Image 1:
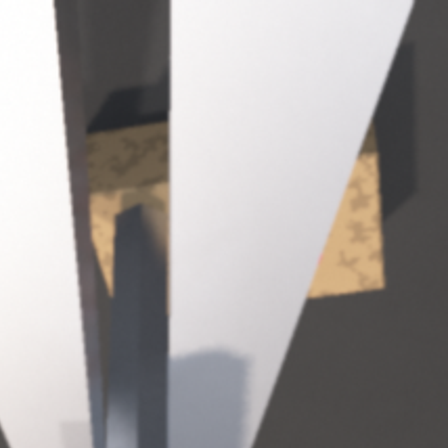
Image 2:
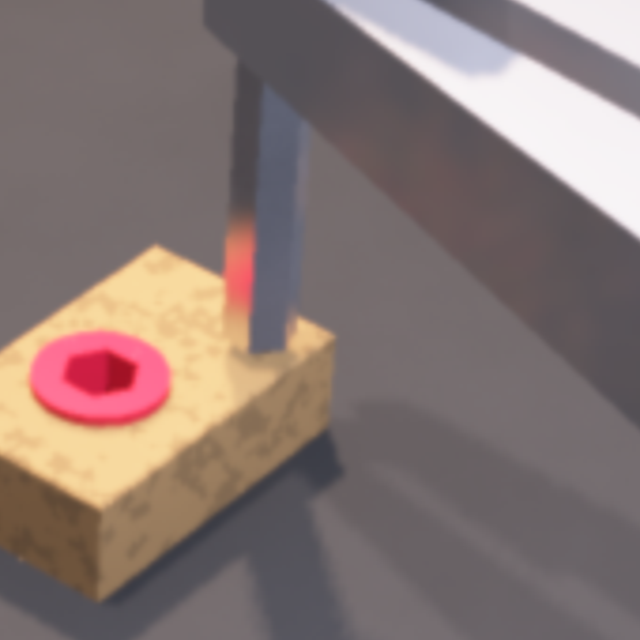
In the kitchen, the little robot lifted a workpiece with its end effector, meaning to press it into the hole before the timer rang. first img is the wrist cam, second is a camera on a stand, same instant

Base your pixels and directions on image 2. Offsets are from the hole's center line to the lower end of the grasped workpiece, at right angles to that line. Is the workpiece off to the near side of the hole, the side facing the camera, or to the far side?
far

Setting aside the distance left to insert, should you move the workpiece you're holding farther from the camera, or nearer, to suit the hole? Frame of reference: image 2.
Nearer

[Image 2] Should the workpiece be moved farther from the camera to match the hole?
No

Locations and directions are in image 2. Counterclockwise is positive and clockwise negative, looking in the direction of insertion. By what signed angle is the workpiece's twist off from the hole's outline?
-11°

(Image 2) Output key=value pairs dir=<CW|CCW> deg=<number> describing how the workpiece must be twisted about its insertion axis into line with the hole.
dir=CCW deg=11

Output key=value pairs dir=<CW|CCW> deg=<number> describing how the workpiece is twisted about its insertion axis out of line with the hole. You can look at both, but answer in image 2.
dir=CW deg=11

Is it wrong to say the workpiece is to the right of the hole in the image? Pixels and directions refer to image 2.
No

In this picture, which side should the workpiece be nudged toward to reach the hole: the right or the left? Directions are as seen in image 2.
It should be nudged toward the left.
